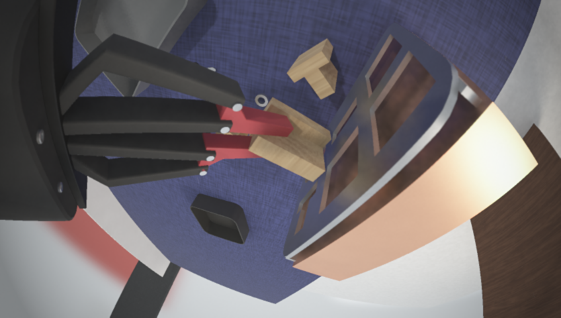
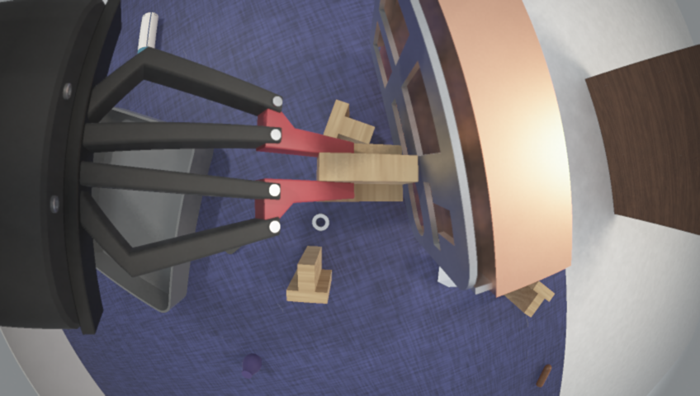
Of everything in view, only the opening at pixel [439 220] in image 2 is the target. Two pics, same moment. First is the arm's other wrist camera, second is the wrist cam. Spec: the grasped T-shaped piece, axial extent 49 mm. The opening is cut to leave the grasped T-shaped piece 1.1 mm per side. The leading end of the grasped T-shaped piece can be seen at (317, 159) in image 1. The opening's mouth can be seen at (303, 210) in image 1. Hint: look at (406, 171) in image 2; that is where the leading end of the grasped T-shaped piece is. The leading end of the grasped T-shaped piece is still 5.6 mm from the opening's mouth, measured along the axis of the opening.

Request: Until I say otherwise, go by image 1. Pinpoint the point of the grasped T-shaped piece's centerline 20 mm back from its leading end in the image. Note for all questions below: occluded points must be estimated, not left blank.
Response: (294, 147)

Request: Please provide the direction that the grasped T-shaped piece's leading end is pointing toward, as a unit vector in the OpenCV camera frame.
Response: [0.85, 0.42, 0.32]

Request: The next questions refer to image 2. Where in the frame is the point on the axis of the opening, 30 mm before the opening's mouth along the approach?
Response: (377, 234)

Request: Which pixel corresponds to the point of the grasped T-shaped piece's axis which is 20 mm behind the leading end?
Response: (372, 171)

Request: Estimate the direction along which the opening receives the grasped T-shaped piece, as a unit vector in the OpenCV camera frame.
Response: [0.98, -0.21, -0.03]

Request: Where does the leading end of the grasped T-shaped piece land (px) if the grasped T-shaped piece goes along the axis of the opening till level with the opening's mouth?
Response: (415, 169)

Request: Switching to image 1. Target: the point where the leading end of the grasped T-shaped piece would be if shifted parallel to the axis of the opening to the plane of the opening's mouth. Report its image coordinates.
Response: (324, 162)

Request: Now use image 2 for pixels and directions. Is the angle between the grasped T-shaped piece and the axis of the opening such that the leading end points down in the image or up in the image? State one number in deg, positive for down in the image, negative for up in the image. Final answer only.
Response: +12

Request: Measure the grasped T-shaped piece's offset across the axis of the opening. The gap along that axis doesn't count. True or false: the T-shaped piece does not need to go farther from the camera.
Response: True

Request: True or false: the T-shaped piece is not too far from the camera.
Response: False

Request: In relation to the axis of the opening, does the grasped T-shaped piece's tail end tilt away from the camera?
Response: No

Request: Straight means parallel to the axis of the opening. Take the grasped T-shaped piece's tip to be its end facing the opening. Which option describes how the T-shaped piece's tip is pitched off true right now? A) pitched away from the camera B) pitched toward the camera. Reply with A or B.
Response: A

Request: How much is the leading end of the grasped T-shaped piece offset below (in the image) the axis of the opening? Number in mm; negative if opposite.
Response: -28.0

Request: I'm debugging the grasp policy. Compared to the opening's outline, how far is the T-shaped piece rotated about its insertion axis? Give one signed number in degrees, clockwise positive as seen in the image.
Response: -6°

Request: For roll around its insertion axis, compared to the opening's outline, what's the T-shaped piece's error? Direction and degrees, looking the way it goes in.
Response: Counterclockwise 6°
